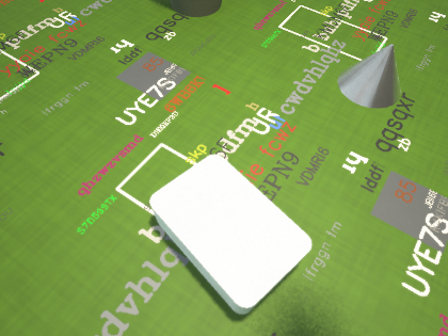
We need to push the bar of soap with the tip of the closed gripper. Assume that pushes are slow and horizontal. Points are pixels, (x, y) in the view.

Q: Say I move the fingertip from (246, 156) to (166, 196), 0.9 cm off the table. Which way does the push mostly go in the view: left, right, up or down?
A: left

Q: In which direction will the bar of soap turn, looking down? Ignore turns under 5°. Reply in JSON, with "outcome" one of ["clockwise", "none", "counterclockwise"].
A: {"outcome": "counterclockwise"}
